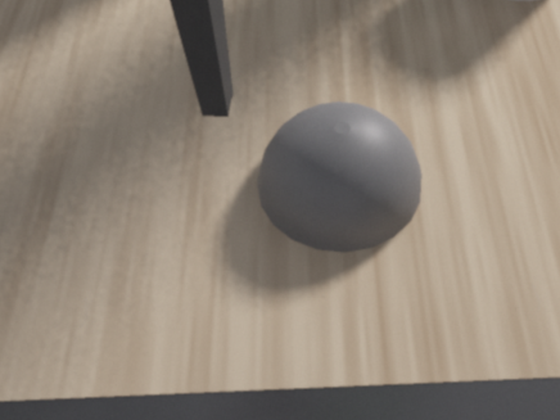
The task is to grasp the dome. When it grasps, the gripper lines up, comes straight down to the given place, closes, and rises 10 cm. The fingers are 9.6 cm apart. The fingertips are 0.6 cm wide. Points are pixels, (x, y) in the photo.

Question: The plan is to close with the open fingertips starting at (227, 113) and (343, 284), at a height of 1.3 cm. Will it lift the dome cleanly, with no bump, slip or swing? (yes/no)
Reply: no
